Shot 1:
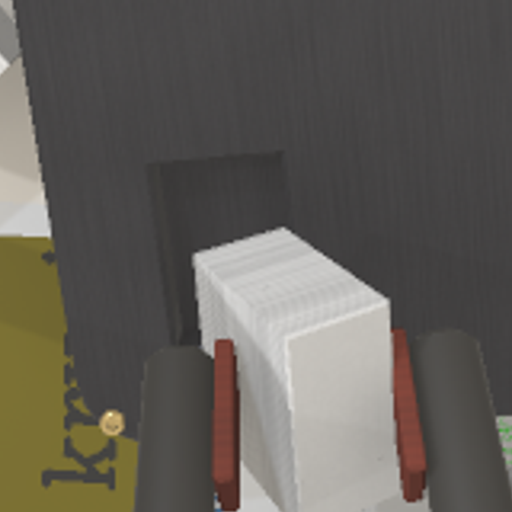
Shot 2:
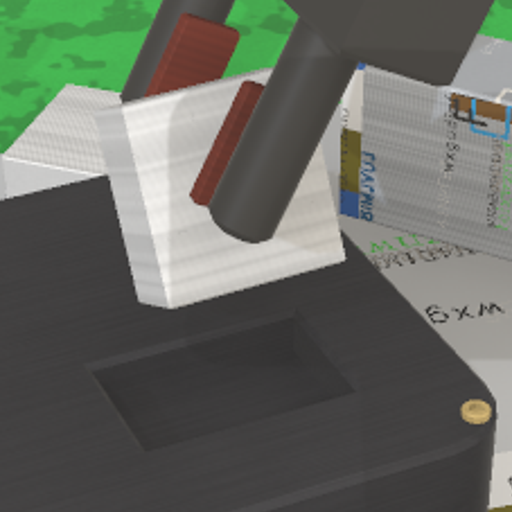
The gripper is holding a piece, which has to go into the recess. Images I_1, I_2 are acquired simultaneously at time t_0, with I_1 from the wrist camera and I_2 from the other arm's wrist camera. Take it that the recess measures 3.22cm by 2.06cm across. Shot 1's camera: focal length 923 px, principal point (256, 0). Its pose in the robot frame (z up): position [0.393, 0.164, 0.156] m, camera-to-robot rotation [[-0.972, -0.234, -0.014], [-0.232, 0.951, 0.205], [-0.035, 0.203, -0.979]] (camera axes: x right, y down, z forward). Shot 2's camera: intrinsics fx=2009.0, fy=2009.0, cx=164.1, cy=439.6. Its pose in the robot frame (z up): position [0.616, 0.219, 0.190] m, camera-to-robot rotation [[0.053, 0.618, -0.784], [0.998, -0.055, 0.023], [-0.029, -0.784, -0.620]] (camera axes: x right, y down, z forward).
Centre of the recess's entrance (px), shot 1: (227, 256)
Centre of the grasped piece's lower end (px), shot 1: (246, 323)
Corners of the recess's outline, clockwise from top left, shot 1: (151, 168), (280, 156), (301, 341), (177, 351)
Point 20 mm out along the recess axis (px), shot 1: (218, 323)
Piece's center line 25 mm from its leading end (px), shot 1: (334, 408)
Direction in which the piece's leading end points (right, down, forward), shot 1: [-0.45, -0.11, 0.89]
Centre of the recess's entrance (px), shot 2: (222, 376)
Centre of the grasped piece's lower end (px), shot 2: (241, 282)
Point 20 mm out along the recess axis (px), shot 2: (221, 259)
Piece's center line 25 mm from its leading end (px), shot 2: (201, 106)
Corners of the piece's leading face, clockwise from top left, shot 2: (139, 303), (308, 257), (346, 261), (169, 309)
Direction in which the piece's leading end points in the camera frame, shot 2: [0.23, 0.95, 0.19]
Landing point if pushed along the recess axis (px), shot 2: (241, 357)
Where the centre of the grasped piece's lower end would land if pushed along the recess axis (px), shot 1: (249, 279)
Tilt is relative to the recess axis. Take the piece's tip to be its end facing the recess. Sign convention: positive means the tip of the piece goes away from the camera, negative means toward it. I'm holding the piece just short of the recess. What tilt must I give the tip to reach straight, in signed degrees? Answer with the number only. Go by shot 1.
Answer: -8
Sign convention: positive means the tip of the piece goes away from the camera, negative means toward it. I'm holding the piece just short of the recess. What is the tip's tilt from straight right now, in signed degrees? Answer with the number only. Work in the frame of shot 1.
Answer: 8
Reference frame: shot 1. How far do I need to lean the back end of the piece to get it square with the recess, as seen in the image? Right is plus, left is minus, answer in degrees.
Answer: -28°
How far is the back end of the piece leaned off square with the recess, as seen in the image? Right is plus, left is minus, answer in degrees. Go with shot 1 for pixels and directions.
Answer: 28°
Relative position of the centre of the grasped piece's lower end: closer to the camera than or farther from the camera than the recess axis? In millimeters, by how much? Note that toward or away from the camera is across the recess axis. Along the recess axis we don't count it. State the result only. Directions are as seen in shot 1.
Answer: Farther, 4 mm
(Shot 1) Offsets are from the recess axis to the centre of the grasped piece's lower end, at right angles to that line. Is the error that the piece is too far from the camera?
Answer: Yes
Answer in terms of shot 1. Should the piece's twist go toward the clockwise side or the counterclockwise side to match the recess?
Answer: counterclockwise
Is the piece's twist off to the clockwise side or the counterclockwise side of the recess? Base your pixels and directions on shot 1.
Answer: clockwise
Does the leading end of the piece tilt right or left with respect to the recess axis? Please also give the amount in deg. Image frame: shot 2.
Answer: Right, 12°
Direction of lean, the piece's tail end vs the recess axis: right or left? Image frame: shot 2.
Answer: Left
